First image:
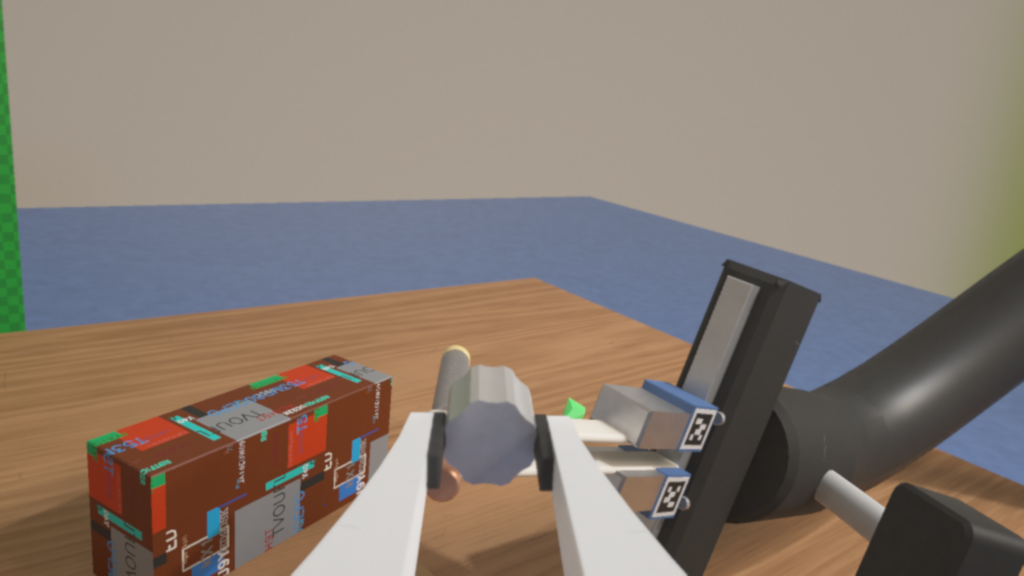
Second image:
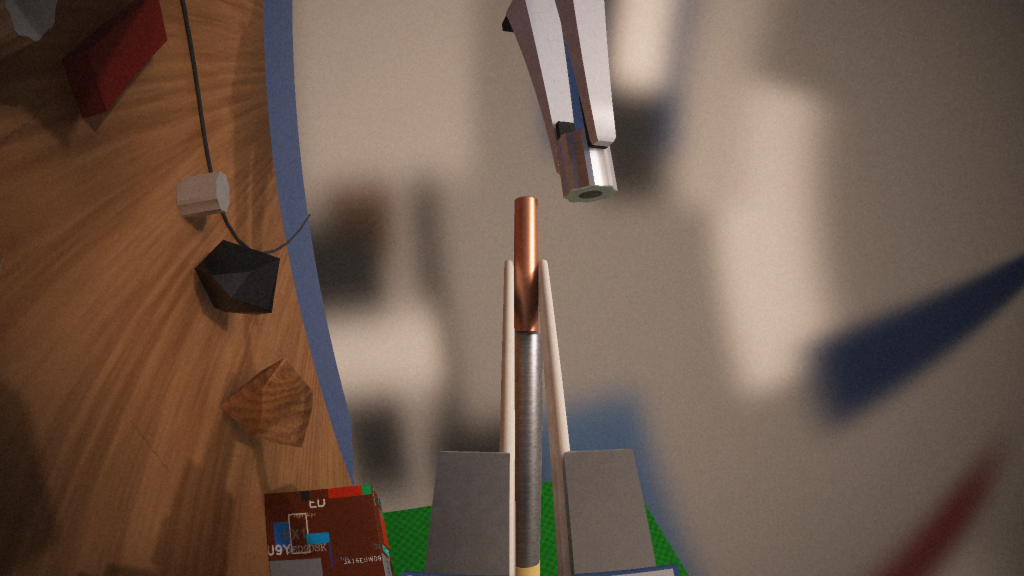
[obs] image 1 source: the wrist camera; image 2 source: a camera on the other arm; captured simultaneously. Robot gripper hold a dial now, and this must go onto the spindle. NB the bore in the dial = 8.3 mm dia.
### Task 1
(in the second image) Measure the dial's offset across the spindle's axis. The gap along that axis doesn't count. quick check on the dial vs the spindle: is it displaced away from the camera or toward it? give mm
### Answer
toward the camera, 0.9 mm

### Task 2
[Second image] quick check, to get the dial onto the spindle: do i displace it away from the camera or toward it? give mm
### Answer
away from the camera, 0.9 mm

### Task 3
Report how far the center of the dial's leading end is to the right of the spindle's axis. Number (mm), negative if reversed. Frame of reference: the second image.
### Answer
+21.7

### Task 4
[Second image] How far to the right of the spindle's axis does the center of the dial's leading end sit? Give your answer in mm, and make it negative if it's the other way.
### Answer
+21.7

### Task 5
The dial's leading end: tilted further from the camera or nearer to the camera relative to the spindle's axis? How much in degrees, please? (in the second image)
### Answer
further, 3°

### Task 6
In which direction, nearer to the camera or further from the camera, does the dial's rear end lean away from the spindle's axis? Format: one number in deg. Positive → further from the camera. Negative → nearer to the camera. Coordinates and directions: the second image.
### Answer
-3

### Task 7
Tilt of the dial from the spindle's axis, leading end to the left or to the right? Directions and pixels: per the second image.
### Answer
right

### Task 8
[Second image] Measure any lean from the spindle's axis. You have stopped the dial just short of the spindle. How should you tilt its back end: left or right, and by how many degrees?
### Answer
Right, 6°

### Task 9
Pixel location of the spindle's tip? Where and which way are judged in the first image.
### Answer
[442, 486]

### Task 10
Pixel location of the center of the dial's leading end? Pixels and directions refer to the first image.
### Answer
[488, 403]

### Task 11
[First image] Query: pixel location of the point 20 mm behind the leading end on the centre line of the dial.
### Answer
[490, 442]

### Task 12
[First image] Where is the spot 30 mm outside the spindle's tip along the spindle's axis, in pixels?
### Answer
[435, 548]

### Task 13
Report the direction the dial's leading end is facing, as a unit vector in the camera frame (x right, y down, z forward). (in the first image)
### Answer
[-0.04, -0.25, 0.97]

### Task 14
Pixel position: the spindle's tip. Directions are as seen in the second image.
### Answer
[526, 199]

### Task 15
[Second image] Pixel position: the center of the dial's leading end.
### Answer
[590, 194]

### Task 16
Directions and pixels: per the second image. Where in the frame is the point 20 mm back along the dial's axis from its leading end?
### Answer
[581, 141]

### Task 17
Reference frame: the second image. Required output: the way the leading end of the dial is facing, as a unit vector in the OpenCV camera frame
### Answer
[0.10, 0.99, -0.11]

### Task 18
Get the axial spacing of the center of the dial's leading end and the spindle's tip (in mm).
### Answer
1.1 mm

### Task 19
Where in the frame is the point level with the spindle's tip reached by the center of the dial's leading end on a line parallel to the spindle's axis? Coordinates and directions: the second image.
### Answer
[590, 197]

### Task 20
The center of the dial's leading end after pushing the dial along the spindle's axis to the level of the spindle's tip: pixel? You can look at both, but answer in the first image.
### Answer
[488, 401]
